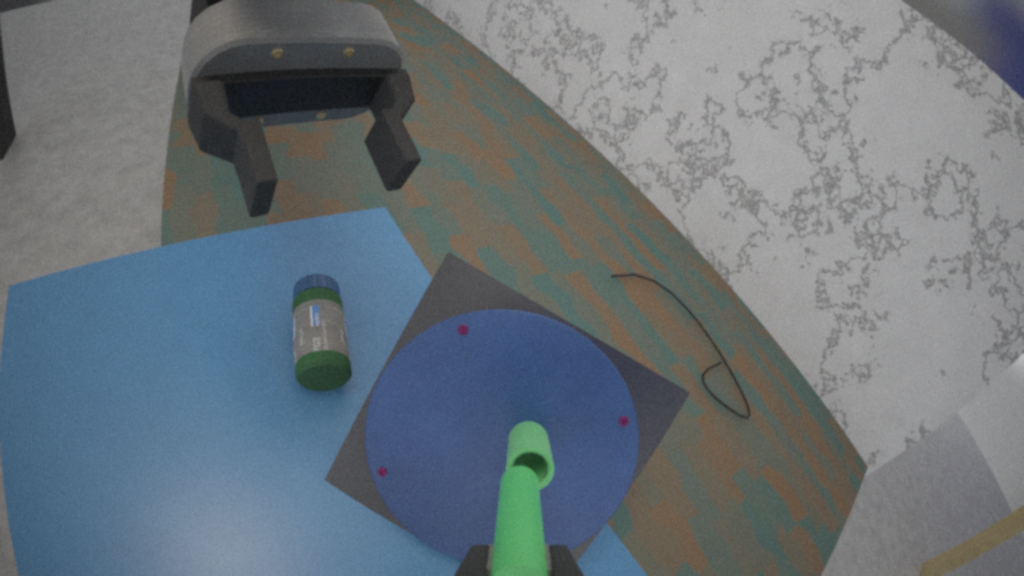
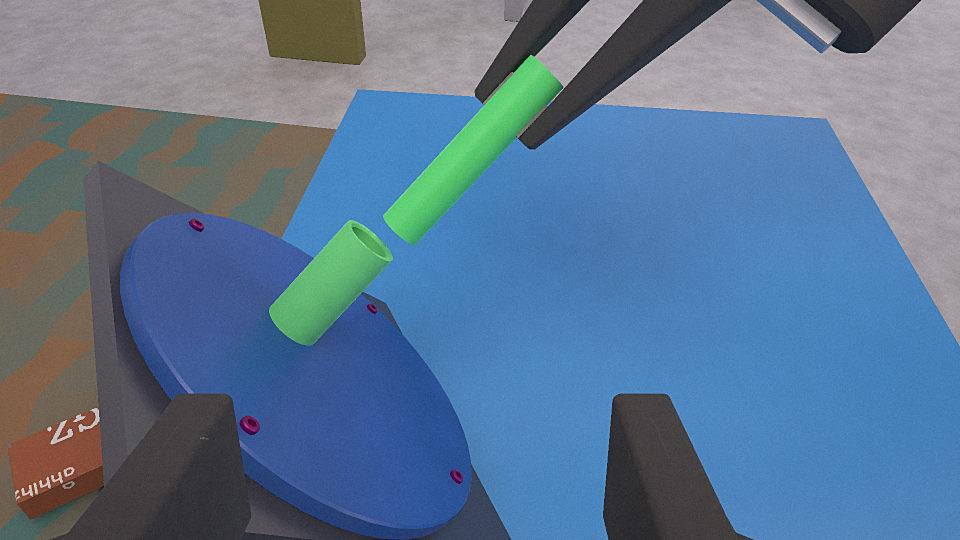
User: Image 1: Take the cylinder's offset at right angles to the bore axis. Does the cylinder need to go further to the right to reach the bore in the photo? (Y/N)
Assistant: Y

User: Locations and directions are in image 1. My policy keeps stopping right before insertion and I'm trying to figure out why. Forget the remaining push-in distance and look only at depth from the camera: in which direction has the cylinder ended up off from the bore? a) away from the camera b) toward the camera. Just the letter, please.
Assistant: a
